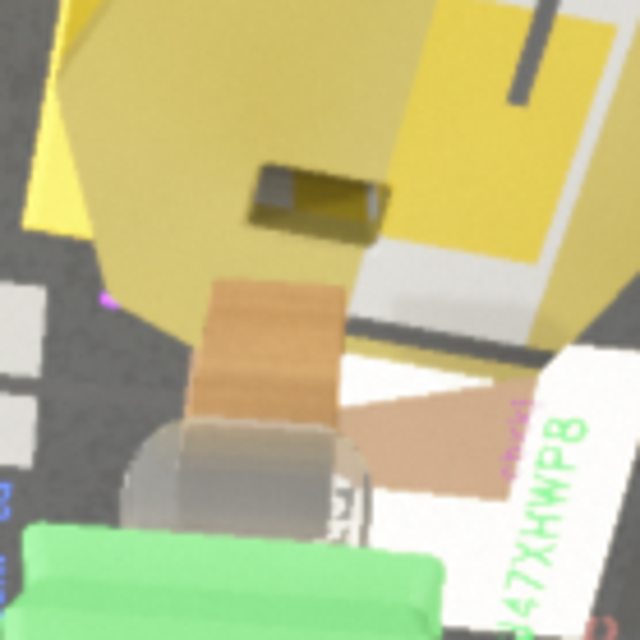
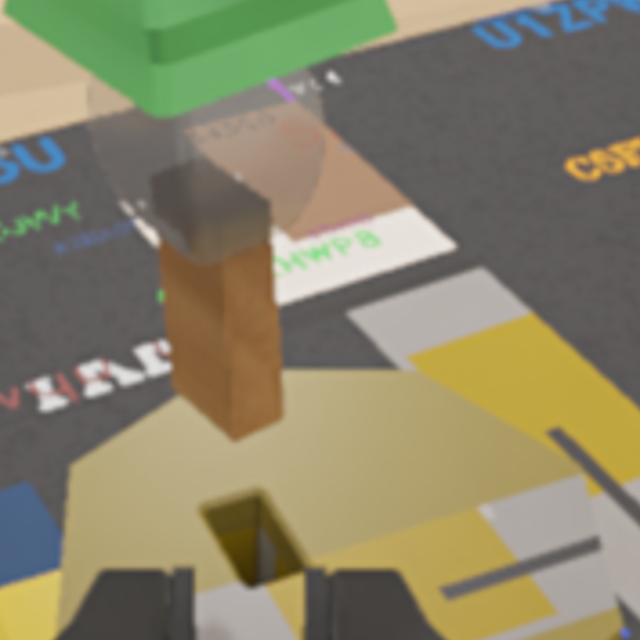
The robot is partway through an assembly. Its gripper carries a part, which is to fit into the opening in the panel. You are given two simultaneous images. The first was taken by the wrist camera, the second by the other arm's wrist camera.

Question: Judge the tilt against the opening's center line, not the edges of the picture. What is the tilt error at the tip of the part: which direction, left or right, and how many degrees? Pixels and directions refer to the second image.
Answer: Right, 4.6°
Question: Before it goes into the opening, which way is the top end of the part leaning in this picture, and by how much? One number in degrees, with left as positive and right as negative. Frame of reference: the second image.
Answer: 4.6°
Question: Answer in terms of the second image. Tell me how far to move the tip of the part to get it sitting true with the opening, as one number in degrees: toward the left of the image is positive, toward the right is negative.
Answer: 4.6°
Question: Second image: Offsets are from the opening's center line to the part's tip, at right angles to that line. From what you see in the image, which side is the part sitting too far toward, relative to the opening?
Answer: The left
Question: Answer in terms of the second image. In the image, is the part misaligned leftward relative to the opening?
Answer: Yes
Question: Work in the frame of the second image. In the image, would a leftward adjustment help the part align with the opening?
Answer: No
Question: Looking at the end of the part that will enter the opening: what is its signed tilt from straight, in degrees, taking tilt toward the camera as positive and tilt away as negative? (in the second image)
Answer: 2.7°
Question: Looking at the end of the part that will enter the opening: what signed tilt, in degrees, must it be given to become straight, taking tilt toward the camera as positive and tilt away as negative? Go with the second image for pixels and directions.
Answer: -2.7°
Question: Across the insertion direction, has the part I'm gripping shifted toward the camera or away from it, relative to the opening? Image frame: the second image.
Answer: It has shifted away from the camera.
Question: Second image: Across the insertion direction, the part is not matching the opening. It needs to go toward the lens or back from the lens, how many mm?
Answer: Toward the lens, 2.1 mm.
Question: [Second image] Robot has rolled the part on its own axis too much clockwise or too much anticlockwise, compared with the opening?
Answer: anticlockwise
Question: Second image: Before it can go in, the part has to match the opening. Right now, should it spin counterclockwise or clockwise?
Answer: clockwise
